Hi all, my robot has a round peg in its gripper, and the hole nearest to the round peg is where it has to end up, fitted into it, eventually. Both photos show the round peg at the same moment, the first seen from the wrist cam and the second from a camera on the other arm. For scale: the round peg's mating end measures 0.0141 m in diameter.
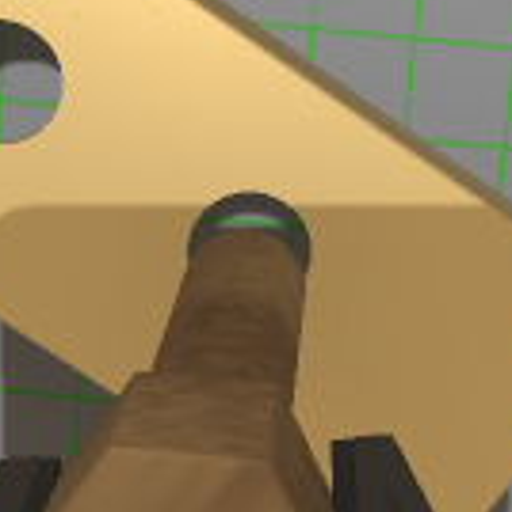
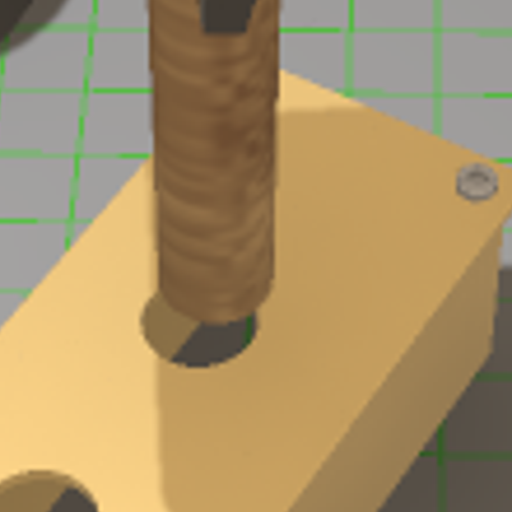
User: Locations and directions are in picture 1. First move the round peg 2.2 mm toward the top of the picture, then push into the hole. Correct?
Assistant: Yes. It's already straight, so go ahead.
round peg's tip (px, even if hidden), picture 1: x=245, y=284
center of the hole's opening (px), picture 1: x=249, y=252
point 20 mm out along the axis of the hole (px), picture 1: x=244, y=294
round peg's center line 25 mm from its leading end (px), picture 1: x=230, y=349
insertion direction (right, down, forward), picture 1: [0.01, -0.23, 0.97]
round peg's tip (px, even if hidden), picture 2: x=215, y=286
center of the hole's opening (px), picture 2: x=199, y=320
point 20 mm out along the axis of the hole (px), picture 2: x=193, y=214
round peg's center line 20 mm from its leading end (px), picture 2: x=215, y=180
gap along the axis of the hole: 6.8 mm
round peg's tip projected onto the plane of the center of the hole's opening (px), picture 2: x=217, y=321
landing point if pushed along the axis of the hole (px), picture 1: x=247, y=269
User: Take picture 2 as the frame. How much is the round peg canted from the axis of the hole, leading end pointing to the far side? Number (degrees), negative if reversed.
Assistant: +2
